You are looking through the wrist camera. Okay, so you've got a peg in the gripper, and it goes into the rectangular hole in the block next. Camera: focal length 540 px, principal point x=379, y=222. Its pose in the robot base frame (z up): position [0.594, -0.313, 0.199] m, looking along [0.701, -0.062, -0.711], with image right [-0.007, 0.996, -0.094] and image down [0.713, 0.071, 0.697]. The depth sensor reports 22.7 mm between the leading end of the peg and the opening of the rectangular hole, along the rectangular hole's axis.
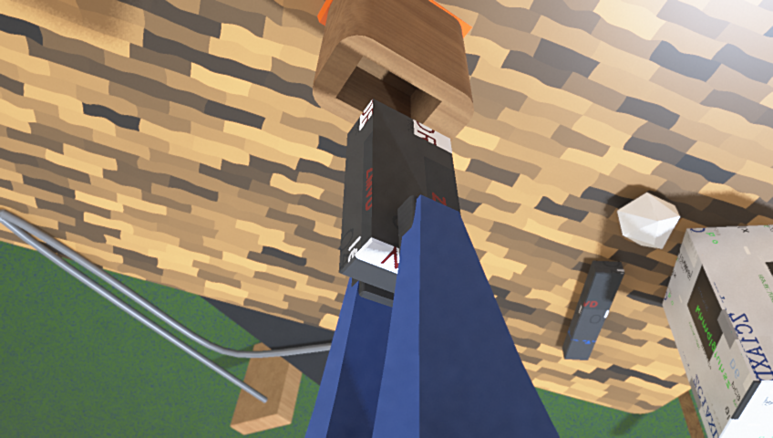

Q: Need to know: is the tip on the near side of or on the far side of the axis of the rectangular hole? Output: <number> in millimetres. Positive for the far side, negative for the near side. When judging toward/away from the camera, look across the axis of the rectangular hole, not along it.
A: -3.0

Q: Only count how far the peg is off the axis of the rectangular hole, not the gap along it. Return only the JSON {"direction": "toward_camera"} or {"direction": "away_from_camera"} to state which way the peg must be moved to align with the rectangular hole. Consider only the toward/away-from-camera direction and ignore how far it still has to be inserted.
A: {"direction": "away_from_camera"}

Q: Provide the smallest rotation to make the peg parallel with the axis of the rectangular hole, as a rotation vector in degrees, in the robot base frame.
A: [2, -1, 0]

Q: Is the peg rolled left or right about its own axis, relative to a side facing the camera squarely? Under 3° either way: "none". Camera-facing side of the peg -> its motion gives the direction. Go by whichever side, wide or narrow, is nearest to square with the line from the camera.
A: Right

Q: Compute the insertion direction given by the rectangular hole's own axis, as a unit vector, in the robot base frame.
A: [-0.04, -0.06, -1.00]

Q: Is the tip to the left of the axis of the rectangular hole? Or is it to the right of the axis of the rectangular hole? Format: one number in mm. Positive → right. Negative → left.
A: 3.4

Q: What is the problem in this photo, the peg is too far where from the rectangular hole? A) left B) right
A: B

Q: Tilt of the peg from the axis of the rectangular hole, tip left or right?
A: Left

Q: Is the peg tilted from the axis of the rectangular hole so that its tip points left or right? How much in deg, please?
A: Left, 2°

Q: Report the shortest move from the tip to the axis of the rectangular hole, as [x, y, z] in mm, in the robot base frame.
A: [3.0, -3.4, 0.1]

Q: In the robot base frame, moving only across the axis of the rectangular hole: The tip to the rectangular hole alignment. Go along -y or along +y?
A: -y
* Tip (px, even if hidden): x=398, y=135
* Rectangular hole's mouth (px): x=388, y=99
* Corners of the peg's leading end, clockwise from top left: x=373, y=99, x=447, y=138, x=421, y=167, x=349, y=132
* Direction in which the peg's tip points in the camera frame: [0.00, -0.74, 0.68]
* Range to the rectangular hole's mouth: 18.2 cm
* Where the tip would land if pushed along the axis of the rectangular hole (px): x=399, y=91
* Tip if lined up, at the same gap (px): x=387, y=142
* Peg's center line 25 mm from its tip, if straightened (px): x=398, y=193
